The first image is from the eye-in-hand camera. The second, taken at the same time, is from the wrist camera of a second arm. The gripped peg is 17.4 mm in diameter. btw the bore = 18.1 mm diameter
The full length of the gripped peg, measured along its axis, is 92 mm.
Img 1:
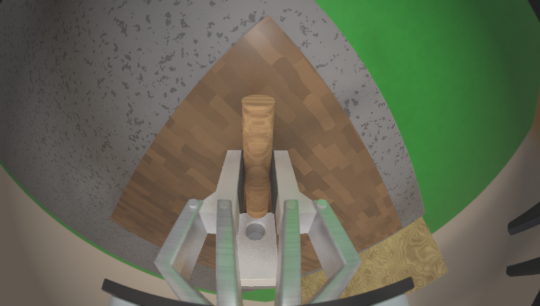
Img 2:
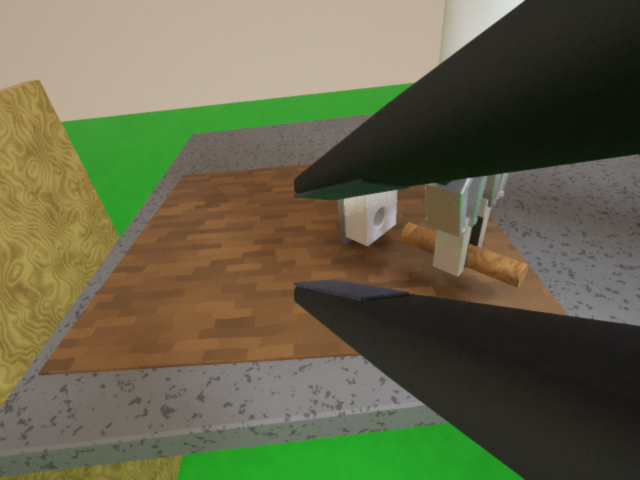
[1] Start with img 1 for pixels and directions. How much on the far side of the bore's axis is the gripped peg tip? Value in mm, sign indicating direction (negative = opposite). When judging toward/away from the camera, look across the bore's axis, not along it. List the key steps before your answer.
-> Img 1: leading end at [257, 209], bore at [255, 230]
Img 2: leading end at [406, 232], bore at [380, 217]
Let g be the gap along the axis, d the offset away from img 1's camera, and s the offset to the right in img 1
s ≈ 1.7 mm
In img 1 it looks 17.0 mm out along the axis: 0.5 g + 0.86 d - 0.01 s = 17.0
In img 2 it looks 24.8 mm out along the axis: 0.87 g + 0.29 d - 0.39 s = 24.8
Solving: g = 28.1 mm, d = 3.4 mm
=> 3.4
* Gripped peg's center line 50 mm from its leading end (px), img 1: [257, 163]
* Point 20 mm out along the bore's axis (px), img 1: [255, 218]
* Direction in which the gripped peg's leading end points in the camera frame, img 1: [-0.03, 0.79, 0.61]
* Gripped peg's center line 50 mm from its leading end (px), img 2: [463, 253]
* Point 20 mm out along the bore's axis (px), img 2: [399, 225]
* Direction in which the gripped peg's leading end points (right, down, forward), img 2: [-0.72, -0.34, 0.60]
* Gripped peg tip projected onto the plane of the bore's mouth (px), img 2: [379, 221]
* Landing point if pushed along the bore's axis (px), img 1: [257, 227]
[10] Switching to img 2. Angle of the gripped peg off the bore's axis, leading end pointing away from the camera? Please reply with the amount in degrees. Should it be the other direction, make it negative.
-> 0
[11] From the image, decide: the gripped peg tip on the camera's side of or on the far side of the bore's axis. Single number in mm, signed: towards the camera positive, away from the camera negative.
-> -0.6
